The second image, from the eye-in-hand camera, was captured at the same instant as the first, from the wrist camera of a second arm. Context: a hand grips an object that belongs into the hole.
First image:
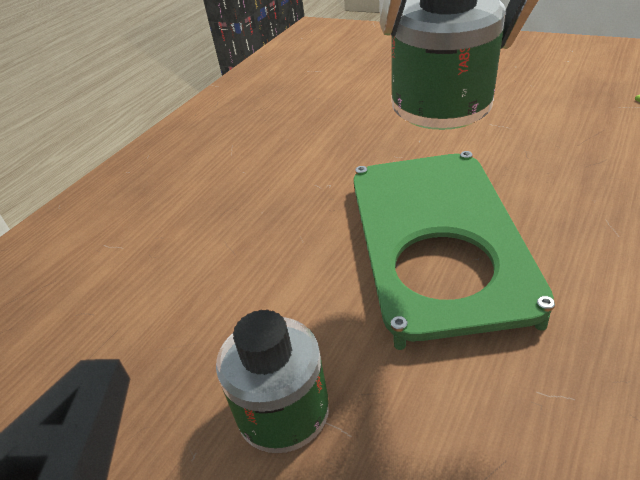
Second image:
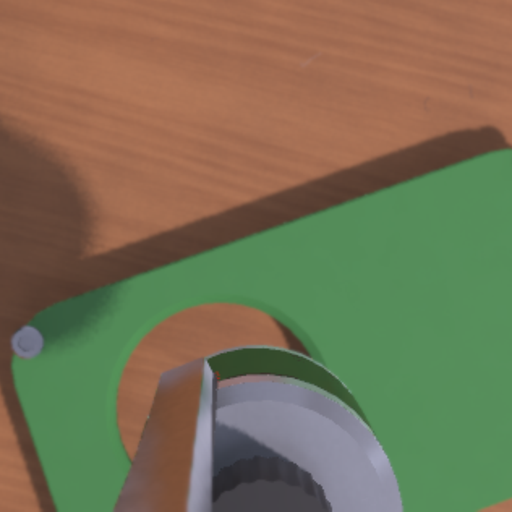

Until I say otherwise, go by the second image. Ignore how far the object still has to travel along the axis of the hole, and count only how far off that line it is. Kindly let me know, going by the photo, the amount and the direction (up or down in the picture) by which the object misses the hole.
Up, 3.5 mm

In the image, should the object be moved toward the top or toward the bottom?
Bottom

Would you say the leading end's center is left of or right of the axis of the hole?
right

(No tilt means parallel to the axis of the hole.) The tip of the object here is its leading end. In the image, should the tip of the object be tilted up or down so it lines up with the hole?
down

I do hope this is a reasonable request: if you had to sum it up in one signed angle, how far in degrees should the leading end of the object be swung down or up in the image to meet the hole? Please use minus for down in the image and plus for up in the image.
-2°
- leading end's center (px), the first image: [441, 106]
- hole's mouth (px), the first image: [443, 260]
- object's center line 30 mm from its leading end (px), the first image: [446, 24]
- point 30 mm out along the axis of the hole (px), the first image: [446, 207]
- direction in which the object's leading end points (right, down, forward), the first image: [0.09, 0.73, 0.68]
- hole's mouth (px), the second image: [220, 409]
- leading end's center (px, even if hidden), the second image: [256, 460]
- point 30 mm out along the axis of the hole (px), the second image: [224, 434]
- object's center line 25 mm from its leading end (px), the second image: [260, 503]
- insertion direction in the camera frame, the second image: [-0.05, 0.06, 1.00]
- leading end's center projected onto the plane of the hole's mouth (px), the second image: [237, 392]
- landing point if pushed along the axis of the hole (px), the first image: [436, 254]

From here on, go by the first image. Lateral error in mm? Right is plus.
-3.2 mm
